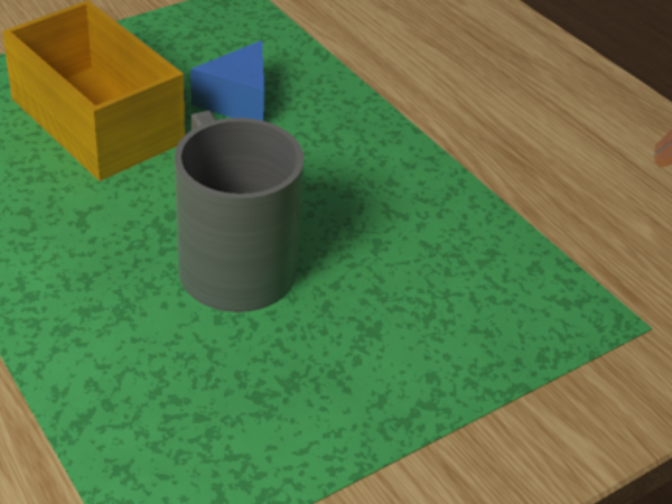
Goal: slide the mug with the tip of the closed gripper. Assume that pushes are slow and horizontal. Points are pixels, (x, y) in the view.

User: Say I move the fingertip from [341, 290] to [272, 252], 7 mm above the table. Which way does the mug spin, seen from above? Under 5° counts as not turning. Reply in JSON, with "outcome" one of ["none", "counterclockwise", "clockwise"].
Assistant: {"outcome": "counterclockwise"}
